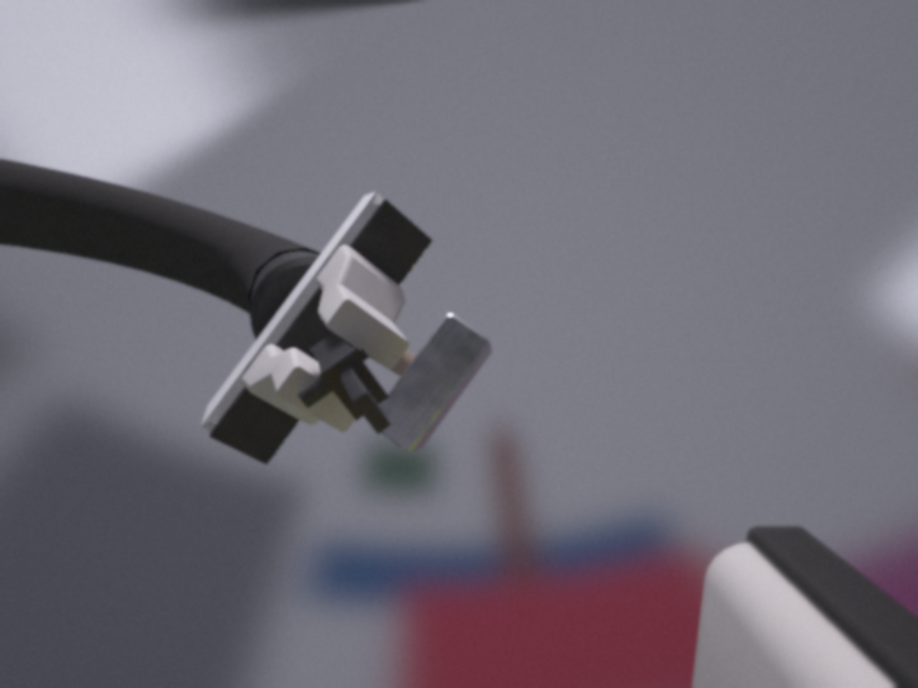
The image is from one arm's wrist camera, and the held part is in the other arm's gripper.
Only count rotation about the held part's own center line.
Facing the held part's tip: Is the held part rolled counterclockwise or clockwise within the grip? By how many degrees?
Clockwise, 19 deg
